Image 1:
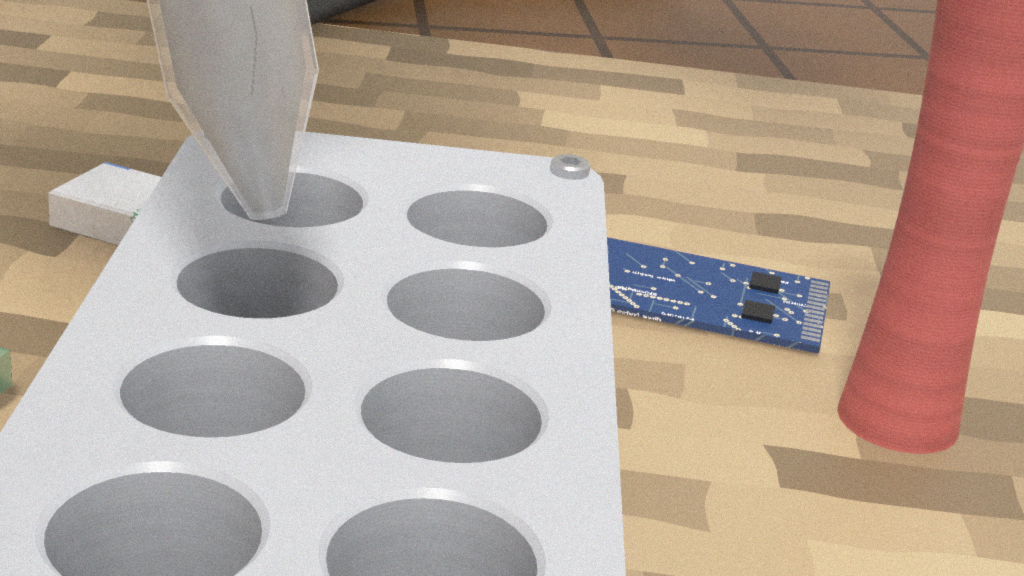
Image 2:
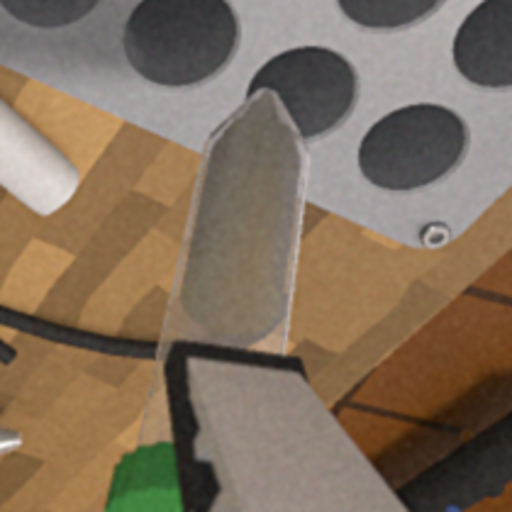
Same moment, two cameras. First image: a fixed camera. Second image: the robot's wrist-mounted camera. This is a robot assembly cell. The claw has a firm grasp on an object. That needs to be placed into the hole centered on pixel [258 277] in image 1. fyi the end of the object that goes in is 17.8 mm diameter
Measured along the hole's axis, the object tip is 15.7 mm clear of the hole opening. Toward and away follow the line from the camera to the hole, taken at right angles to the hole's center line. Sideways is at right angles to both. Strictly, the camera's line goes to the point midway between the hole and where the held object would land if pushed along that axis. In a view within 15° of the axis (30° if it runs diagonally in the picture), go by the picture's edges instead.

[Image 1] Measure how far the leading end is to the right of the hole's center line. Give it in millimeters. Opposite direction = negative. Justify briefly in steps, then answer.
Leading end at (268, 214), hole at (258, 277)
Gap along the axis ≈ 15.7 mm
Pushed straight in, it lands at (265, 329)
Its miss has a component of 8.5 px right
Scale that way ≈ 7.89 px/mm
Offset = 8.5 / 7.89 = 1.1 mm
Answer: +1.1

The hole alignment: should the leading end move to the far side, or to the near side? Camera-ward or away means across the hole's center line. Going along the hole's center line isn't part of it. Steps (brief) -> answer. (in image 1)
Image 1: leading end at (268, 214), hole at (258, 277)
Image 2: leading end at (265, 98), hole at (180, 39)
Let g be the gap along the axis, d the offset away from image 1's camera, and s the offset to the right in image 1
s ≈ 1.1 mm
In image 1 it looks 7.5 mm out along the axis: 0.89 g + 0.45 d = 7.5
In image 2 it looks 12.4 mm across the axis (right is positive): -0.83 d + 0.56 s = 12.4
Solving: g = 15.6 mm, d = -14.2 mm
Answer: far side

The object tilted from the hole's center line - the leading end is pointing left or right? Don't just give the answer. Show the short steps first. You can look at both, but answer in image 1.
Leading end at (268, 214)
20 mm back along its center line: (236, 48)
If it were straight, that would be at (272, 54)
The difference has a component of 36.5 px left
At about 8.86 px/mm, that's 36.5 / 8.86 = 4.1 mm
Its tail end leans asin(4.1 / 20) = 12° that way, so its leading end points right
Answer: right

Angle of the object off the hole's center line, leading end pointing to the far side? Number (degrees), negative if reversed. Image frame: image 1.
-12

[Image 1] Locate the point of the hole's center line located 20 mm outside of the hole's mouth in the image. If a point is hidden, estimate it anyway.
(261, 136)

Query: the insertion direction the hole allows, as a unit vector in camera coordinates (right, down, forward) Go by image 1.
[-0.10, 0.89, 0.45]

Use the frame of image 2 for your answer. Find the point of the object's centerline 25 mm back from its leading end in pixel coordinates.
(248, 194)

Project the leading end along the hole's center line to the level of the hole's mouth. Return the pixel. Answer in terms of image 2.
(251, 54)
